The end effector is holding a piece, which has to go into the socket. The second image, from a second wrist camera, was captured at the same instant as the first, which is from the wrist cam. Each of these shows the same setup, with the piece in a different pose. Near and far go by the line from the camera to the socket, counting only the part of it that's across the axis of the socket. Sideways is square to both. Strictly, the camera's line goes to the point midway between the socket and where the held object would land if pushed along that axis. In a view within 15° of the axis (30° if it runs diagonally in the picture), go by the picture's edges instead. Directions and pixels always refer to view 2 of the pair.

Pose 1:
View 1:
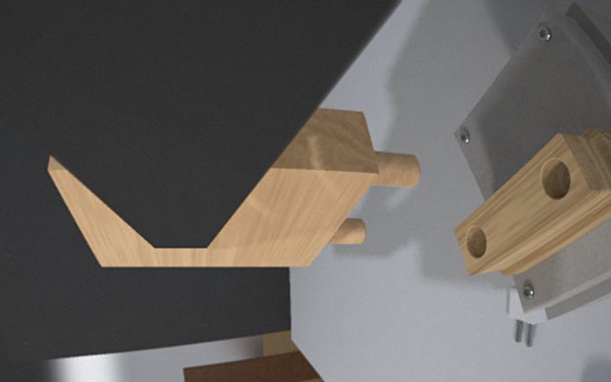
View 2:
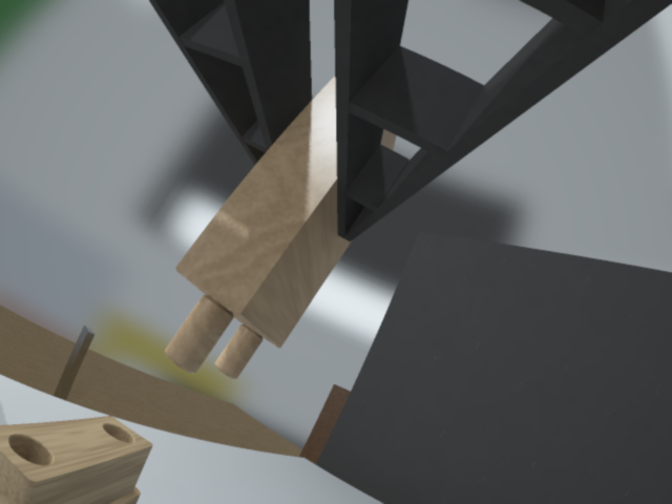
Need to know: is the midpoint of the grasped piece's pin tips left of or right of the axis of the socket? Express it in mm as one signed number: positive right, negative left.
+17.8
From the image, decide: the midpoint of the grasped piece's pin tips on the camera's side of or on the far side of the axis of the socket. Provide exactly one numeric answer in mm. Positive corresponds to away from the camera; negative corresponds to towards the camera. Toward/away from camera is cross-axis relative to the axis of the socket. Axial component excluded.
+10.2
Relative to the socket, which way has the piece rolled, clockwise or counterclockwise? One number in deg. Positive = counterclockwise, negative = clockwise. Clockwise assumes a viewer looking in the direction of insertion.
-2
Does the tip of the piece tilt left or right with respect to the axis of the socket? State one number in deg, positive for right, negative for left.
-7
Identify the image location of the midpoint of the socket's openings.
(81, 440)
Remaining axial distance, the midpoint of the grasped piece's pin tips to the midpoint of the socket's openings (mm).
25.1 mm

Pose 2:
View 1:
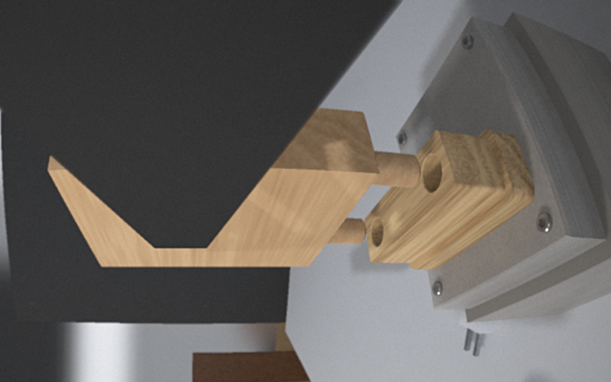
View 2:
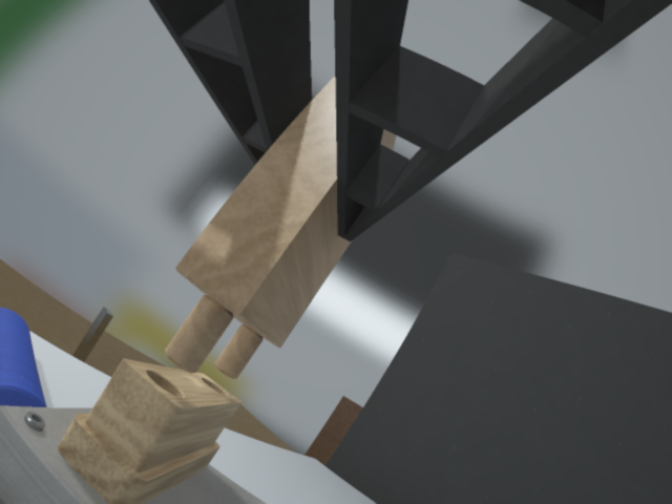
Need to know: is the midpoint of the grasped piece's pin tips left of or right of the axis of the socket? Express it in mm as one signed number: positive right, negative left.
0.0
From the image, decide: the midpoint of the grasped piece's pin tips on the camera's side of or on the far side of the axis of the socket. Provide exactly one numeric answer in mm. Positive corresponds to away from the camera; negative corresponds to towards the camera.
0.0
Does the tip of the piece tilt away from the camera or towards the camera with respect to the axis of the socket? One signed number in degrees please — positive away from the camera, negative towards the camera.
0
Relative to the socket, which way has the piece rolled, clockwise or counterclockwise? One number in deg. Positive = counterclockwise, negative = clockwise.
0
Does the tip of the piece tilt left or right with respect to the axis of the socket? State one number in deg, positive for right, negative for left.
0
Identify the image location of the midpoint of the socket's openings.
(194, 386)
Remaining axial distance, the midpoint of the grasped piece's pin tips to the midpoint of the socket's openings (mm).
4.7 mm

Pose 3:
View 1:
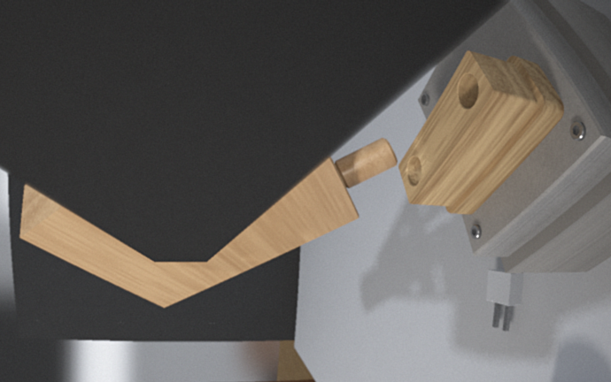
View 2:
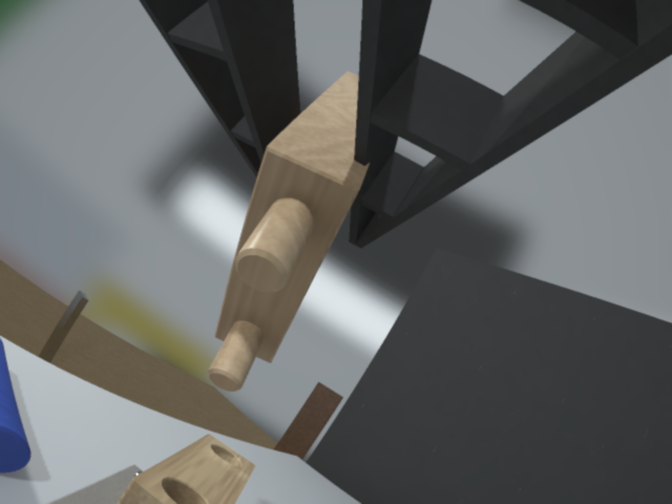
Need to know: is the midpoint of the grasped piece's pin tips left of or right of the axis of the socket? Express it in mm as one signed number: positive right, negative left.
-8.8
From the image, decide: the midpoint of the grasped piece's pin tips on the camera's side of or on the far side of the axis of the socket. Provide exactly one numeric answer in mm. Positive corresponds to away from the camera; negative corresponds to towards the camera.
-12.7
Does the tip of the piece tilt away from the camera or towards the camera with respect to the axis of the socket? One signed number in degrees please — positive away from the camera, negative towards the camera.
-34
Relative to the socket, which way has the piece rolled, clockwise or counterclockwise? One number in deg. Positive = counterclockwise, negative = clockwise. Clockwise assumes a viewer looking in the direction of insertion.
+4
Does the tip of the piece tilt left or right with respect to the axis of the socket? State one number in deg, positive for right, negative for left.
+8
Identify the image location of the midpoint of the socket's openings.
(210, 471)
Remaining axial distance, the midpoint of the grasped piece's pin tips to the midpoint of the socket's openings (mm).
25.3 mm
